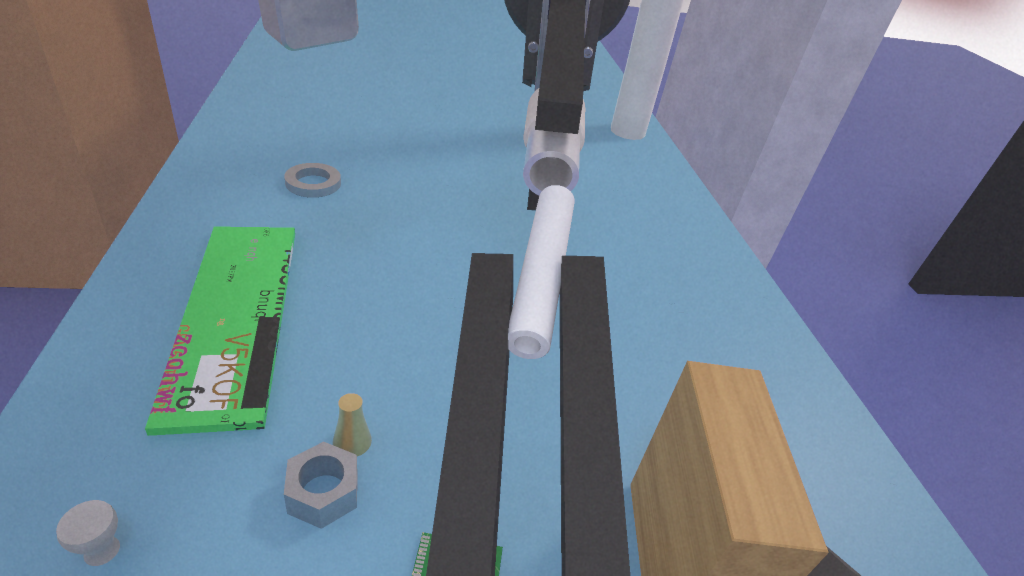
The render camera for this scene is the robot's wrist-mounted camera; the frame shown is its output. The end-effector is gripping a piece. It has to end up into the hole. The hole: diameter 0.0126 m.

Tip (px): [556, 200]
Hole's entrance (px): [550, 175]
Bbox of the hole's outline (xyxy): [529, 156, 572, 192]
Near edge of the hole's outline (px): [552, 156]
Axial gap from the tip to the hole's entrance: 9 mm
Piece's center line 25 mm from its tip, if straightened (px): [552, 259]
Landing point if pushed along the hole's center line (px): [558, 181]
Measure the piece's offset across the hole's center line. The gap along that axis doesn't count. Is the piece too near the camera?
No
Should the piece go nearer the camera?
Yes
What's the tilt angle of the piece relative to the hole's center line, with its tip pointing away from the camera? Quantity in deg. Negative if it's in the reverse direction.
1
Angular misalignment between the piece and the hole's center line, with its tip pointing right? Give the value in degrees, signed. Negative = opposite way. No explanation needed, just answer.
5
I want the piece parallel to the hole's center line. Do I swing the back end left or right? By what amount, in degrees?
5° right
